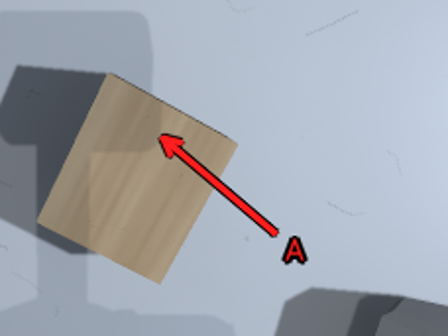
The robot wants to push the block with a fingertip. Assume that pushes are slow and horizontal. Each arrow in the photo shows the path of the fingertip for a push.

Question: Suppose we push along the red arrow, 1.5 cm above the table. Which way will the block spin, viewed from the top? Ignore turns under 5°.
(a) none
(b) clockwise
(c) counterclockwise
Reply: c
